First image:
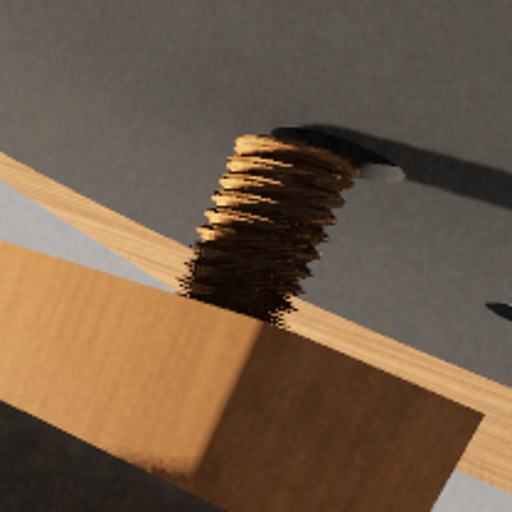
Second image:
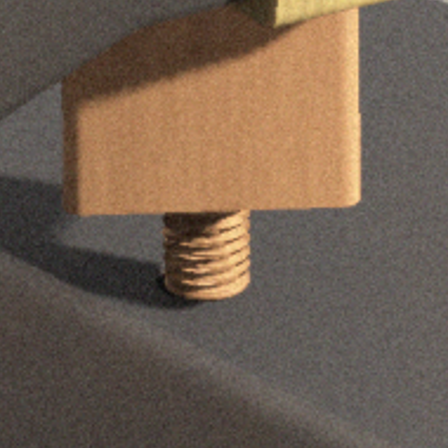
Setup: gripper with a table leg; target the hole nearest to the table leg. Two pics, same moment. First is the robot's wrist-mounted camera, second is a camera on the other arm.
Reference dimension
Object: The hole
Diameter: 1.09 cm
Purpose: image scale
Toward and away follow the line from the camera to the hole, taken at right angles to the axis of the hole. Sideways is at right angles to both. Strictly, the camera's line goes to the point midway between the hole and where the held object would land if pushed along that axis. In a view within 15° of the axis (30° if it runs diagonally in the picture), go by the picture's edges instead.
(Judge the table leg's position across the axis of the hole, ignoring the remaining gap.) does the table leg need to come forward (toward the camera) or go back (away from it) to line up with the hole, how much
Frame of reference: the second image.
back, 4 mm
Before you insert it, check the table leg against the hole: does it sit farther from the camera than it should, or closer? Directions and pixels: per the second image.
Closer
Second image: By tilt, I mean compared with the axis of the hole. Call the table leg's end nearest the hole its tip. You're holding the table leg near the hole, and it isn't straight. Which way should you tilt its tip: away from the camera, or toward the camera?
away
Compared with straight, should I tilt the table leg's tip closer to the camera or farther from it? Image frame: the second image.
Farther from the camera.
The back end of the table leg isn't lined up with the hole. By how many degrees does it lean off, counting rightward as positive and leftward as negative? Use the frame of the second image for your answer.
-3°
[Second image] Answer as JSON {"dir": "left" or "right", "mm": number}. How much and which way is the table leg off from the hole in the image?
{"dir": "right", "mm": 1}
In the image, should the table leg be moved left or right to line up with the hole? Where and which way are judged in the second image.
Left
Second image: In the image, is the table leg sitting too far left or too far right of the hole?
Right
